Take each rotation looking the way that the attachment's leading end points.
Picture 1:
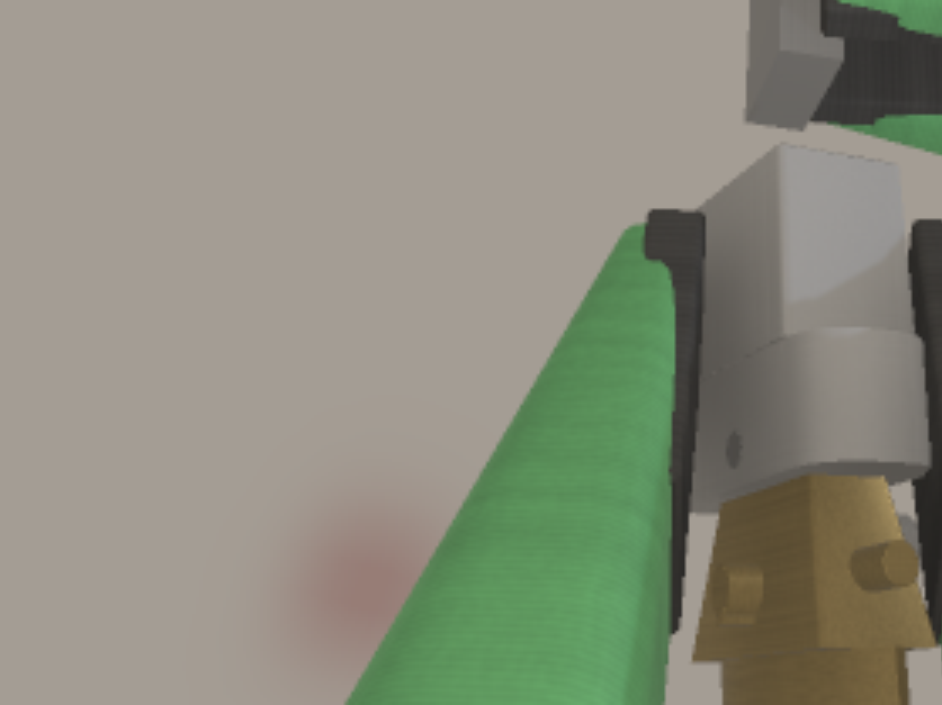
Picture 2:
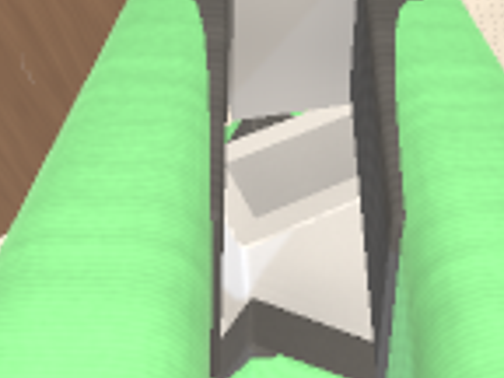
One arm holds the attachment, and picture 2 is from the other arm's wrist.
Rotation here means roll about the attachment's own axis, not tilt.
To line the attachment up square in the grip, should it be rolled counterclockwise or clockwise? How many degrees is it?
counterclockwise, 25°
